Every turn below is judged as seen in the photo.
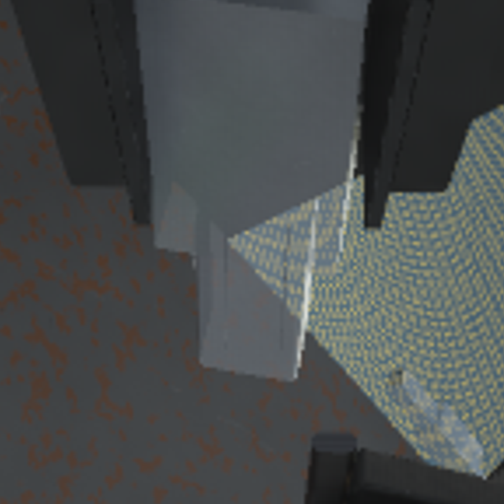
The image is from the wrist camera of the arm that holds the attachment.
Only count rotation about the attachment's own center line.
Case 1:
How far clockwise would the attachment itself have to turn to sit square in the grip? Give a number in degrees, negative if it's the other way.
-9
